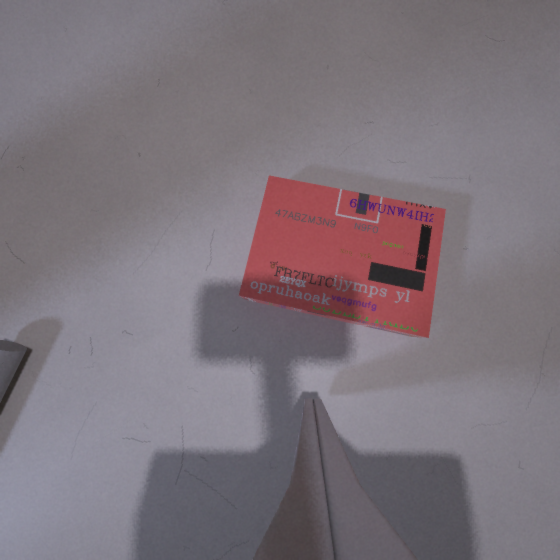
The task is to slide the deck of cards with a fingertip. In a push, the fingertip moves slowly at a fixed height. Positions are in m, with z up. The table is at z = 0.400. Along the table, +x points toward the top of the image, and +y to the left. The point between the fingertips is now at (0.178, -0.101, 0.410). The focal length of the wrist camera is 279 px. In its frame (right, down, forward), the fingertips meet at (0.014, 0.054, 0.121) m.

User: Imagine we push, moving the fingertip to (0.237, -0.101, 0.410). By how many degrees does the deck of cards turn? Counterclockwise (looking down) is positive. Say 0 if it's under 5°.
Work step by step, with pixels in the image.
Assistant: The push goes from (312, 405) to (309, 271).
In the image, it goes mostly up.
The center of mass is at (340, 256).
The push's line passes left of the center of mass.
Pushing up, left of the center of mass, turns it clockwise.
Answer: -17

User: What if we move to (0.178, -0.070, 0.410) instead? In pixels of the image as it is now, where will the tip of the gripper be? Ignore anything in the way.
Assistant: (240, 405)

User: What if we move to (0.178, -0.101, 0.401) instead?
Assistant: (311, 400)

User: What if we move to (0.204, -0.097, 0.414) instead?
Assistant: (303, 345)
